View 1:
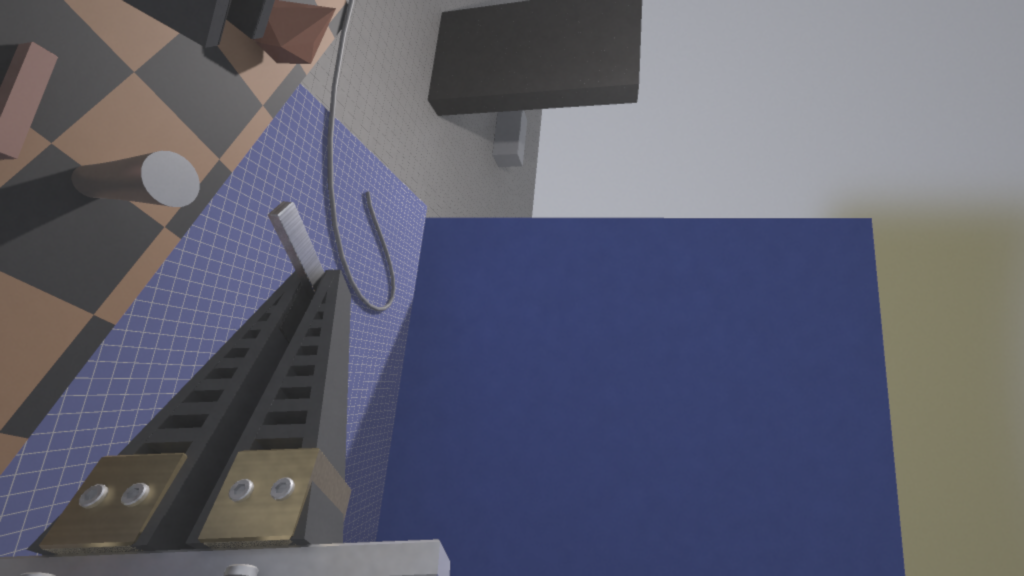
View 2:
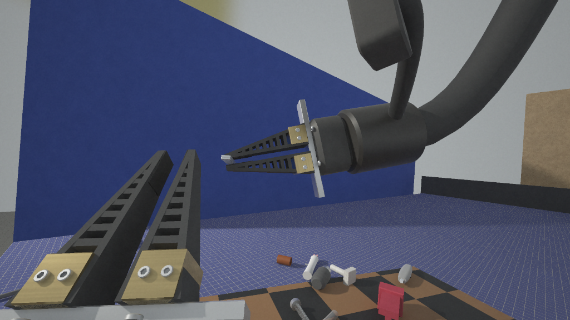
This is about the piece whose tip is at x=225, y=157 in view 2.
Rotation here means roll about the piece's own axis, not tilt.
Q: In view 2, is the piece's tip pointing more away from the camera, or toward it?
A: Toward

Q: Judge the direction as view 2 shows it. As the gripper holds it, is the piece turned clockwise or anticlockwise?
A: Clockwise

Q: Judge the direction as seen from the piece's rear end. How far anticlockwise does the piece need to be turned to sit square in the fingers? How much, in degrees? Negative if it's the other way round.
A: -14

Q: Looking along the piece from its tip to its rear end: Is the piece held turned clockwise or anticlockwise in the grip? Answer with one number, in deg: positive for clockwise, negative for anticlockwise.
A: 14
